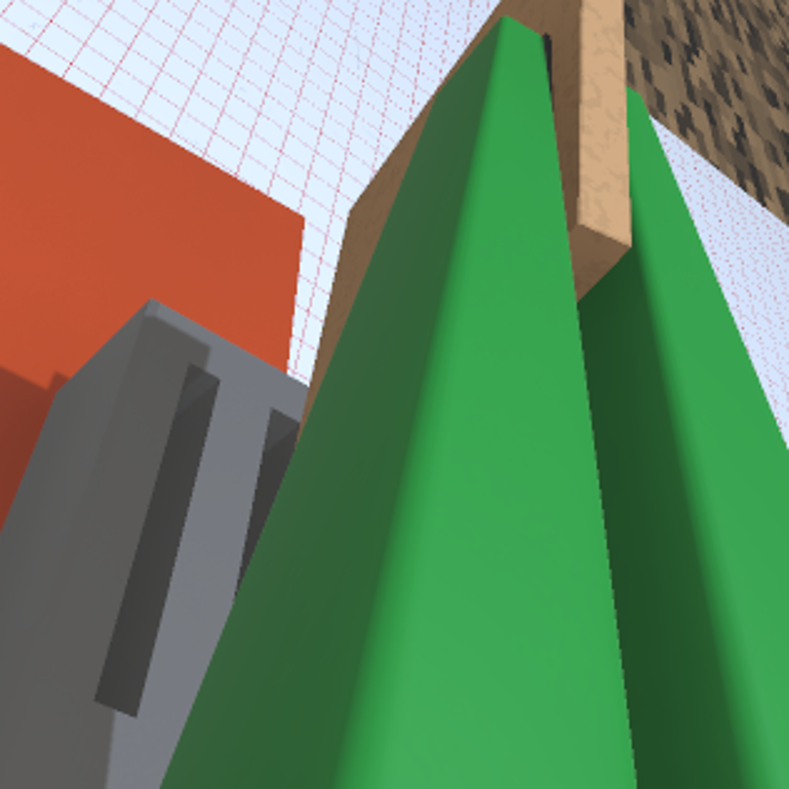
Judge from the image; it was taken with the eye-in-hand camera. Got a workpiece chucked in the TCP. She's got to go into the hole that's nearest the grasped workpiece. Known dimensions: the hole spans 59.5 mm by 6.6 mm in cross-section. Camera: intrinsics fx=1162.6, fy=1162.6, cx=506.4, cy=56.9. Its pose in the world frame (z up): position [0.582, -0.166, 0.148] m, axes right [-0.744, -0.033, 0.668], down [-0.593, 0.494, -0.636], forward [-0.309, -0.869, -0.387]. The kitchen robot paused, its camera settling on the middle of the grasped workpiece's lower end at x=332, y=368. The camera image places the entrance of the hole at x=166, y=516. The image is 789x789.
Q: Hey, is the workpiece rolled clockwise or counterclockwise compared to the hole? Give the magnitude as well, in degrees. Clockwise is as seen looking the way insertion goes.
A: 0°
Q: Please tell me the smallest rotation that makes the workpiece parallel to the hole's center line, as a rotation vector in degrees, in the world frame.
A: [8, -11, 0]
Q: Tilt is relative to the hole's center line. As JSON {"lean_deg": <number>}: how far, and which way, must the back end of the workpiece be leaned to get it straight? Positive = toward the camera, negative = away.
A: {"lean_deg": -12}
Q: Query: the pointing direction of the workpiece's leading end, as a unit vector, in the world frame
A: [-0.19, -0.14, -0.97]
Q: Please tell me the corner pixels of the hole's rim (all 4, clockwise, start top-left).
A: x=189, y=362, x=220, y=379, x=136, y=718, x=93, y=701
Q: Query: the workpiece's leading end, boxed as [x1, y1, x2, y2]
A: [268, 211, 379, 574]
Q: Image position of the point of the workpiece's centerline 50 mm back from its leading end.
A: x=509, y=149
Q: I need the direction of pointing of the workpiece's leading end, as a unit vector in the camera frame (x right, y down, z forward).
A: [-0.50, 0.66, 0.56]
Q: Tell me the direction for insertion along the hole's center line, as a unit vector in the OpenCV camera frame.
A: [-0.67, 0.64, 0.39]
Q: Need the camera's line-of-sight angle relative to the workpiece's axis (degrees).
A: 39°
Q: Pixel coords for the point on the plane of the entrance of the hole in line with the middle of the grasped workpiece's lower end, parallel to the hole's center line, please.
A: x=164, y=514
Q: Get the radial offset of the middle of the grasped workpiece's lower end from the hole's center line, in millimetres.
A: 0.4 mm
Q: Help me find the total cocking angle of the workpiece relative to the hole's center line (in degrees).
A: 14°
